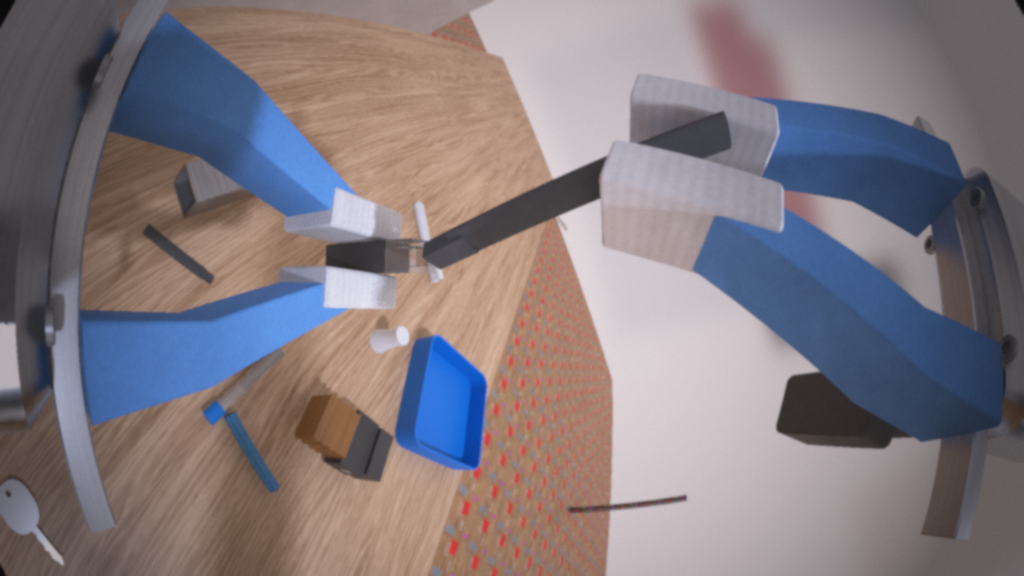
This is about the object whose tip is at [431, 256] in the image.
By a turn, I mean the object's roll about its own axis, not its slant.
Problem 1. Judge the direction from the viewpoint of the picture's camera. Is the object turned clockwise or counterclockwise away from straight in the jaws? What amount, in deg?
5 degrees counterclockwise
